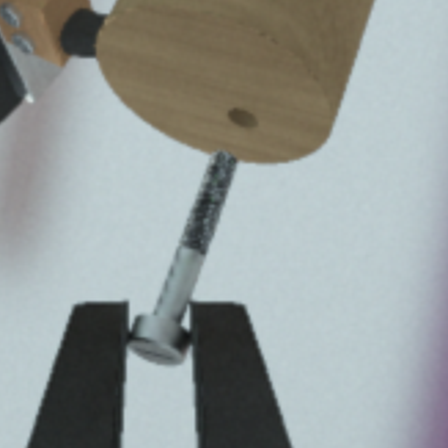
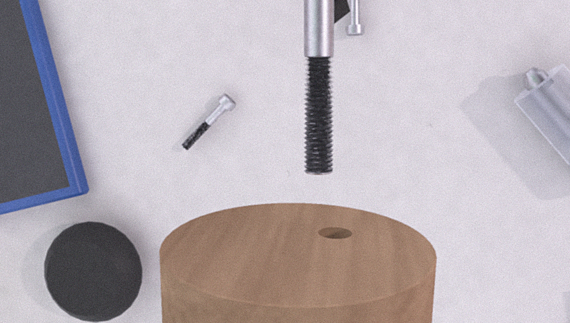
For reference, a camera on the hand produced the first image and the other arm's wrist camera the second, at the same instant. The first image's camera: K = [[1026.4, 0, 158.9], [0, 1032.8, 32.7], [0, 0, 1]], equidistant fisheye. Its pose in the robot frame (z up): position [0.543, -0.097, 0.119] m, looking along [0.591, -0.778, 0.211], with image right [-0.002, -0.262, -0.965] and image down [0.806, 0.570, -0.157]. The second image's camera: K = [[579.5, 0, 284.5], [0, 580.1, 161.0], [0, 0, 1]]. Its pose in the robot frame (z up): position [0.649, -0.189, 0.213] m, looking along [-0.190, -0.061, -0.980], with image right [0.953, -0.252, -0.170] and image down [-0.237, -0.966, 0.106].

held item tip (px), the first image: [225, 158]
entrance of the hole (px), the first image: [242, 118]
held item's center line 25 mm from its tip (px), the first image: [165, 322]
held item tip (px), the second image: [318, 172]
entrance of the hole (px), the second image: [335, 232]
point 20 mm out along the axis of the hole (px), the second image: [339, 85]
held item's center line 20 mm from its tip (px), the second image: [318, 18]
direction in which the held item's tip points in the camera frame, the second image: [0.01, 0.98, 0.18]
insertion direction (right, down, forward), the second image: [-0.01, 0.97, 0.23]
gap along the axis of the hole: 8.3 mm
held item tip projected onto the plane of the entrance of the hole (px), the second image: [317, 230]
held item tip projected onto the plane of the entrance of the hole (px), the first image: [244, 109]

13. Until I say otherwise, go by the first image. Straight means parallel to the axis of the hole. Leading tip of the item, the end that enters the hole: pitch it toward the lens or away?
Toward the lens

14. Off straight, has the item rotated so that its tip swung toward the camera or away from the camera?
Away from the camera

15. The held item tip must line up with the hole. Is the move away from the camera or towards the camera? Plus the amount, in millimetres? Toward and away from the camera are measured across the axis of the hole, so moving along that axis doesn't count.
away, 2.5 mm

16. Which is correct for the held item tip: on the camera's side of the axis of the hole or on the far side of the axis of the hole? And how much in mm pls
camera's side, 2.5 mm
